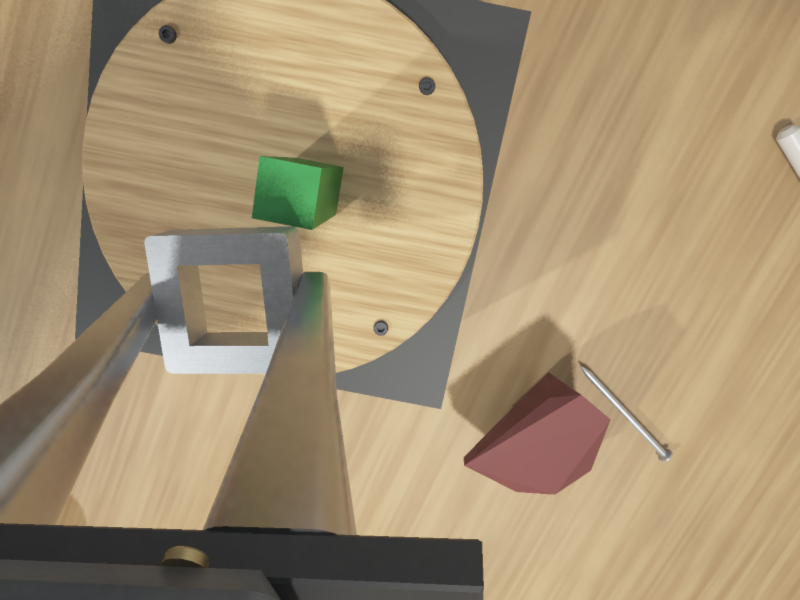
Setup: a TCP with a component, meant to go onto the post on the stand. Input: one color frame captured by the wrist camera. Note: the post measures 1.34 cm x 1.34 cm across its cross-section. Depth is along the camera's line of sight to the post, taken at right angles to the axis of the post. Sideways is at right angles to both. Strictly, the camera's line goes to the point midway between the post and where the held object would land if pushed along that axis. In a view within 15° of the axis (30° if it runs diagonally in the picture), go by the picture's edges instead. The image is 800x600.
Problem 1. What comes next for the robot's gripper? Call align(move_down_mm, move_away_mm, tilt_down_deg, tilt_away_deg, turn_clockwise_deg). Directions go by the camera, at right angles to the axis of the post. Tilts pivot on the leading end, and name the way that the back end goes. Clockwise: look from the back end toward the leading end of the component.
align(-14.5, -19.4, 0, -5, 13)

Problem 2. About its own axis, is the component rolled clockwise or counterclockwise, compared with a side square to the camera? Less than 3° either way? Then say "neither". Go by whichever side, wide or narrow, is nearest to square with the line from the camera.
clockwise
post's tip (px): (286, 193)
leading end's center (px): (239, 294)
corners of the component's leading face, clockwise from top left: (165, 229), (299, 225), (311, 357), (185, 357)

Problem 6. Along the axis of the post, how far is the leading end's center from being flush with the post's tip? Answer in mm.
Unclear when looking along the axis: probably 0 to 6 mm. A look from the side would help.
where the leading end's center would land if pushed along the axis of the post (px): (244, 291)
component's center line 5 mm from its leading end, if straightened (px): (232, 300)
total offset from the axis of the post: 24.2 mm
